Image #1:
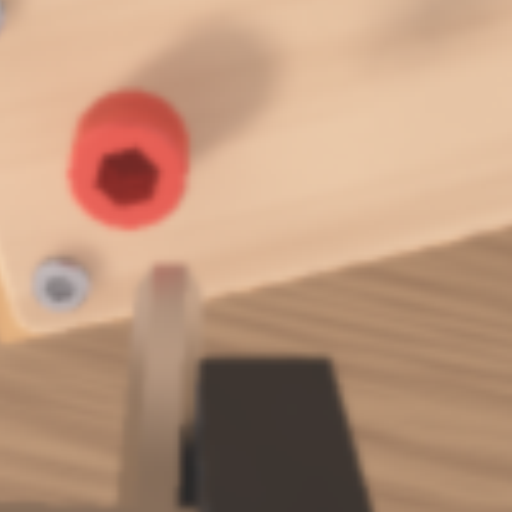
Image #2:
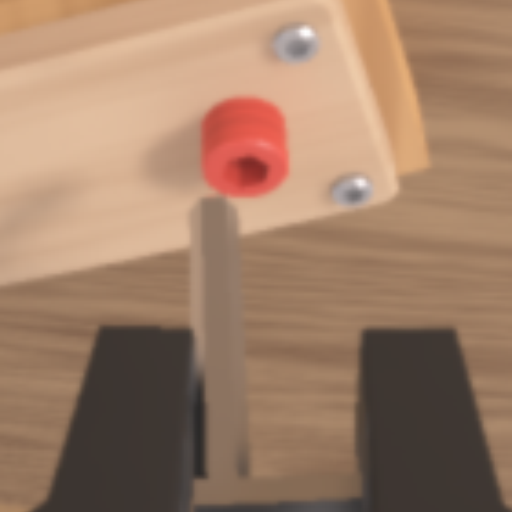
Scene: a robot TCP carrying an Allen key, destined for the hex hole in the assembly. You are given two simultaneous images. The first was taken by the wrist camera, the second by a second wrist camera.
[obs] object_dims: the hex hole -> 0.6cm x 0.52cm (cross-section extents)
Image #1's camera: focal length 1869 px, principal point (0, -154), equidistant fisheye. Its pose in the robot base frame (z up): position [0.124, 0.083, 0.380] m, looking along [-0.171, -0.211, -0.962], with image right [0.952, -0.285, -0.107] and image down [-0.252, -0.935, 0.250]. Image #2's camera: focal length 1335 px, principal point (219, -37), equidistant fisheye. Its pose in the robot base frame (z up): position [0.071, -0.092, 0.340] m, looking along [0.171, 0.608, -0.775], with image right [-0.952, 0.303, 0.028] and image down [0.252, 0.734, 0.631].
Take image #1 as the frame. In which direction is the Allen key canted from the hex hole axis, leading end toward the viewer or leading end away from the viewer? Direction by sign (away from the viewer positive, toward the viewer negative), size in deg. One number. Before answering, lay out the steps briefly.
Leading end at (168, 287)
30 mm back along its center line: (157, 495)
If it were straight, that would be at (157, 495)
The difference has a component of 0.0 px away from the viewer
At about 12.2 px/mm, that's 0.0 / 12.2 = 0.0 mm
Its rear end leans asin(0.0 / 30) = 0° that way
Answer: 0
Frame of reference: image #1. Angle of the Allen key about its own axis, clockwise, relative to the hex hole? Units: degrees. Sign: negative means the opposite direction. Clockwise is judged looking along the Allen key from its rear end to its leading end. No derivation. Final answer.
+16
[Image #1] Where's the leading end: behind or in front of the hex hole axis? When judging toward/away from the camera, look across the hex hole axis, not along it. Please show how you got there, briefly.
Image #1: leading end at (168, 287), hex hole at (127, 177)
Image #2: leading end at (213, 208), hex hole at (245, 172)
Let g be the gap along the axis, d the offset away from image #1's camera, and s the offset to the right in image #1
s ≈ 4.1 mm
In image #1 it looks 8.5 mm out along the axis: 0.42 g + 0.91 d - 0.03 s = 8.5
In image #2 it looks 3.8 mm out along the axis: 0.75 g - 0.67 d - 0.05 s = 3.8
Solving: g = 9.8 mm, d = 5.0 mm
Answer: Behind
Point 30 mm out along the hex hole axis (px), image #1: (108, 354)
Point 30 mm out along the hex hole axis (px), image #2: (257, 388)
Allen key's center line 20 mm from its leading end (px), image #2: (218, 360)
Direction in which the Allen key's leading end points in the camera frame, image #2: [-0.03, -0.63, 0.78]
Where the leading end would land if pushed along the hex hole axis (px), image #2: (211, 142)
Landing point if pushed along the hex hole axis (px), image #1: (171, 234)
